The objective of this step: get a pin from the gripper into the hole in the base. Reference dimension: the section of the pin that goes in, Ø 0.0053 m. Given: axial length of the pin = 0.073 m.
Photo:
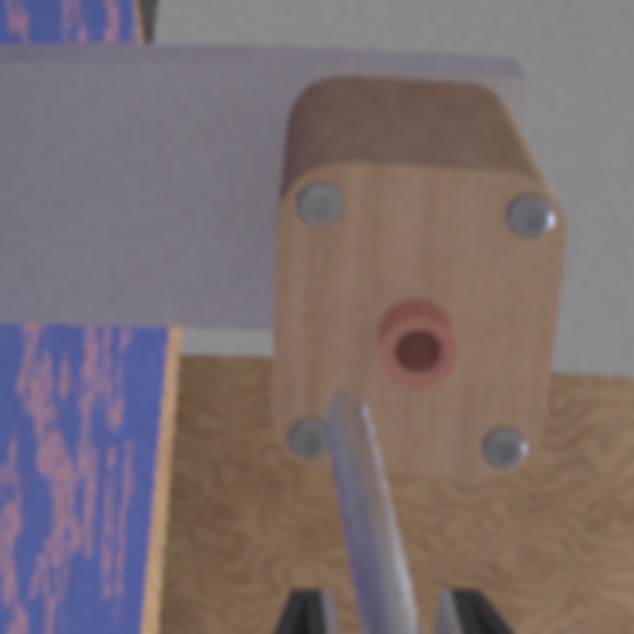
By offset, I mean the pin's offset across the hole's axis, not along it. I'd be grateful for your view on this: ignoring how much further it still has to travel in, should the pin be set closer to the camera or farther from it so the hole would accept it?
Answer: farther
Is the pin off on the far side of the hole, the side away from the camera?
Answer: No
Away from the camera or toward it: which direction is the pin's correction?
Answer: Away from the camera.
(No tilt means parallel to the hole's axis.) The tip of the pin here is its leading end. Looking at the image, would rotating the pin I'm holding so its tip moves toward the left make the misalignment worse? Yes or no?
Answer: Yes
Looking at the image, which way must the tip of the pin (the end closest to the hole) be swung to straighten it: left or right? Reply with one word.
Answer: right
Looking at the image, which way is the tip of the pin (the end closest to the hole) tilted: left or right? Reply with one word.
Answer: left
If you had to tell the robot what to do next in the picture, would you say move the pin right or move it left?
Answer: I'd say move it right.
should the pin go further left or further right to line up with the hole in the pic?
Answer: further right
